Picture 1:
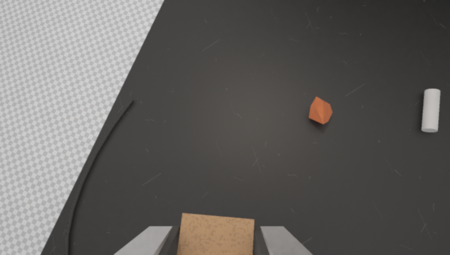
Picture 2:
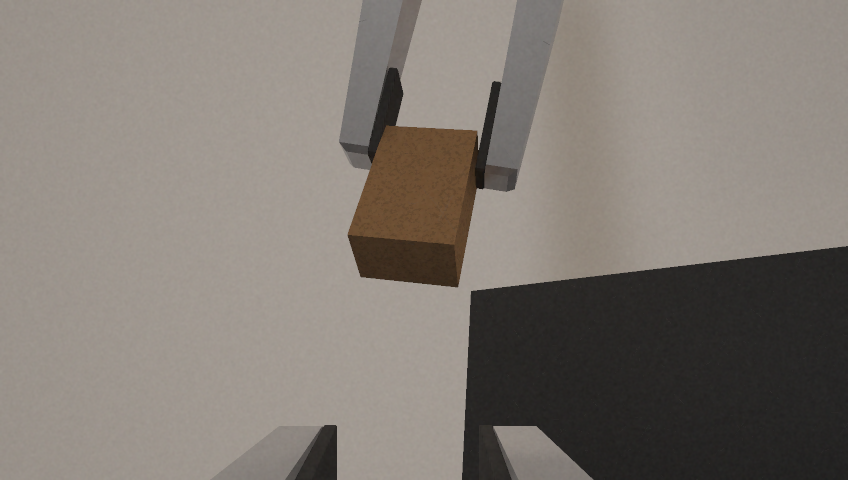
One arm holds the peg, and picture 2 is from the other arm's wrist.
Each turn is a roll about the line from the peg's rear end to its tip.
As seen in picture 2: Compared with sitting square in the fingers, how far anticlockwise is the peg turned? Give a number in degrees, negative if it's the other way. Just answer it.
+5

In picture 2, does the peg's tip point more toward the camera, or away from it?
Toward

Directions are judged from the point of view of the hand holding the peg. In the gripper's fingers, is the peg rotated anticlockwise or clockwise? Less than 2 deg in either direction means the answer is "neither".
Clockwise

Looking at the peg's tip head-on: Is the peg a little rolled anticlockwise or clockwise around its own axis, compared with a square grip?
Anticlockwise
